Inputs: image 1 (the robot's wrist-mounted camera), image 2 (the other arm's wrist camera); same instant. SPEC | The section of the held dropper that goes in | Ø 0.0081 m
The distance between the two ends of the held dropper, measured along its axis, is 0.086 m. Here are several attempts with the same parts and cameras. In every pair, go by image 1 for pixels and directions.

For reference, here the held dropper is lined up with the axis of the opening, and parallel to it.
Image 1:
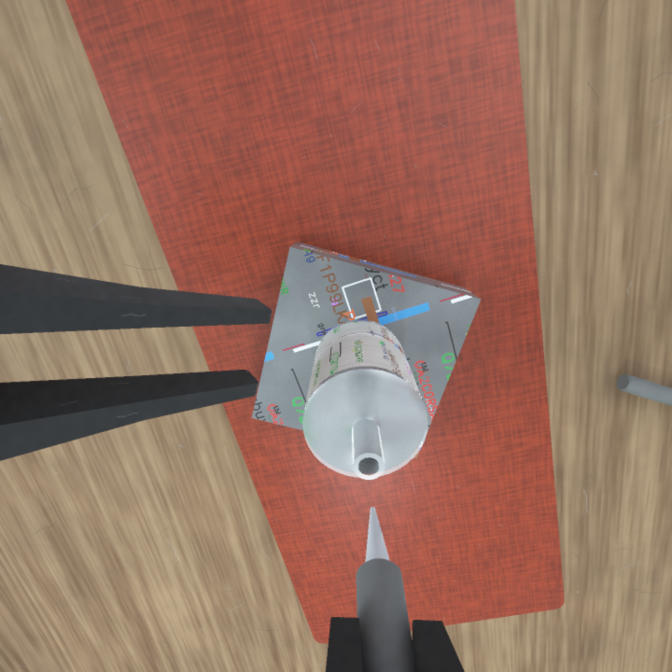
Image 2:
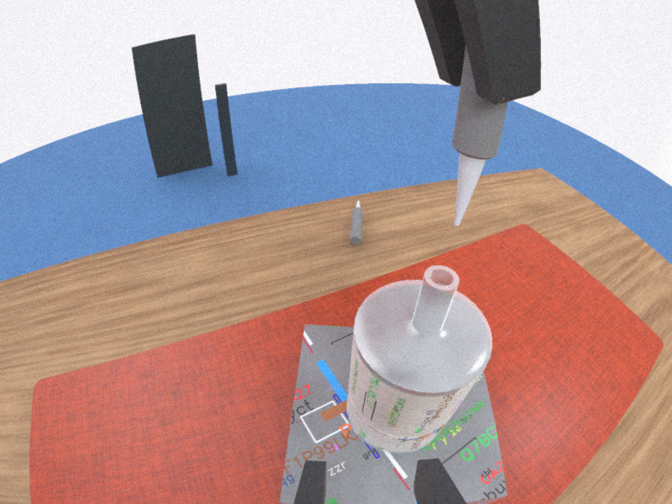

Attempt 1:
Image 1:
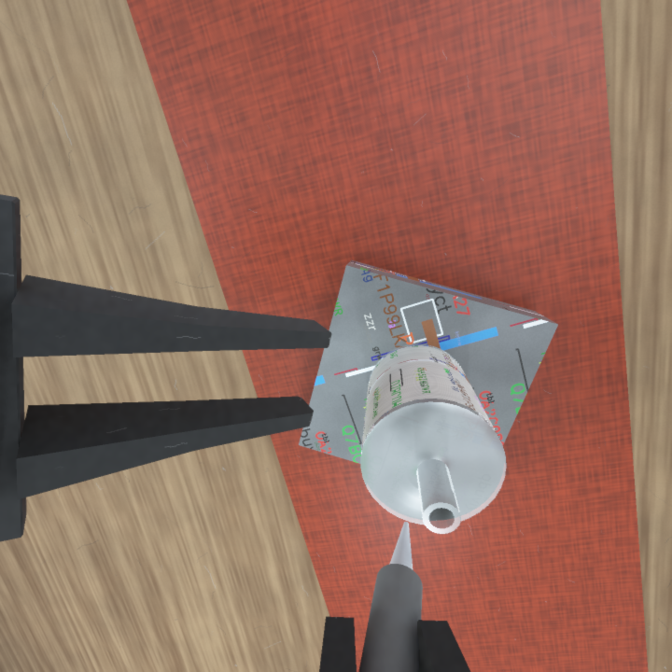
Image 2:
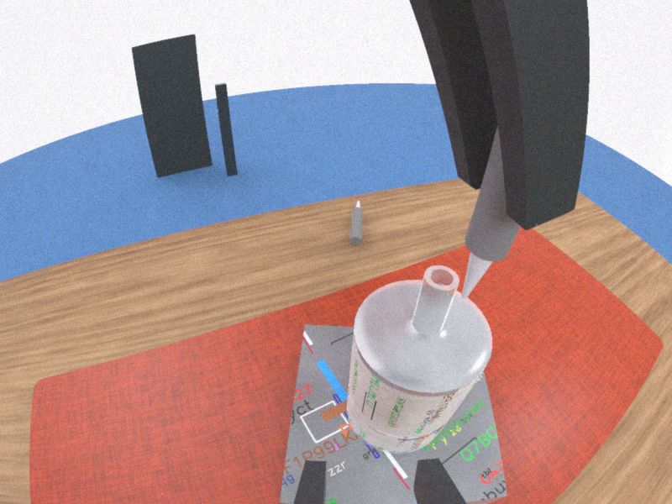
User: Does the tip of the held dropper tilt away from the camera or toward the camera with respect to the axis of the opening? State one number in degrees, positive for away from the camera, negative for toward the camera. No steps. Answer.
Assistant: 5

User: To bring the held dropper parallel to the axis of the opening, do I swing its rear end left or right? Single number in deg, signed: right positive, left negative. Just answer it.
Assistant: 7

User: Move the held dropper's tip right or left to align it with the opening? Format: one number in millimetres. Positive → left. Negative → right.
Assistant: -12.1

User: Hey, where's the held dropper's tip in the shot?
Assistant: x=406, y=523

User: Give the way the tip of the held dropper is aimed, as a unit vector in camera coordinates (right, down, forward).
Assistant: [0.25, -0.20, 0.95]

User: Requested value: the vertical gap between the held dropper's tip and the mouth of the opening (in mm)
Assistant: 1.4 mm

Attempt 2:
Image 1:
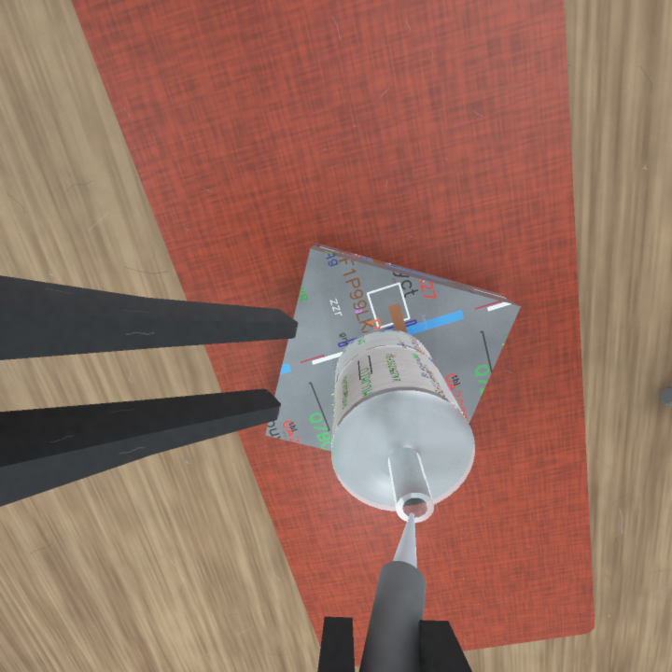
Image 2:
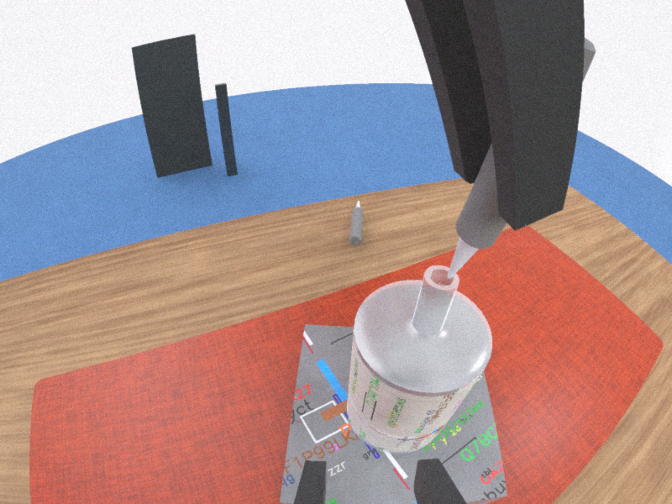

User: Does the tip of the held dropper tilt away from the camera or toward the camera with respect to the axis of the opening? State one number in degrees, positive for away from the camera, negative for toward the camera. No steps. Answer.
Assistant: 5

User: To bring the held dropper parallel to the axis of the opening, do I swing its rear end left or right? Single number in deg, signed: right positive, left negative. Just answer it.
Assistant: 15

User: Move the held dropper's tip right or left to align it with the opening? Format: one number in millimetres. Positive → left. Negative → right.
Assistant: -1.5

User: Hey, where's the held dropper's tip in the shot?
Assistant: x=412, y=514

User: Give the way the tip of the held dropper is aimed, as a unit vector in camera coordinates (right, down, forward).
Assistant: [0.29, -0.29, 0.91]

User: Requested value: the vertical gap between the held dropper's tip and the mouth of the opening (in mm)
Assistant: 0.8 mm
